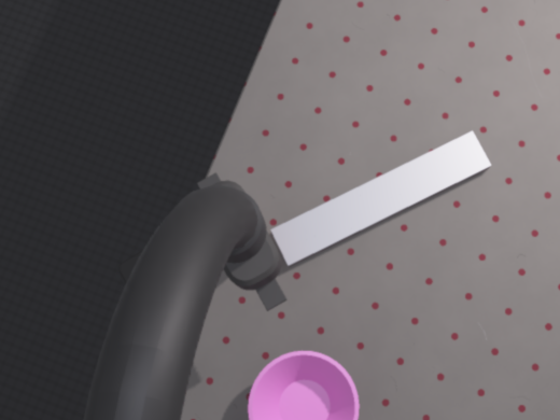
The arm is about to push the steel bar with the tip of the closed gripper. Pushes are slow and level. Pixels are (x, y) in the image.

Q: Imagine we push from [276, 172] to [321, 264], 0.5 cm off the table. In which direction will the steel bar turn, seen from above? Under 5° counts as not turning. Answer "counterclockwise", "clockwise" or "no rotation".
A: counterclockwise
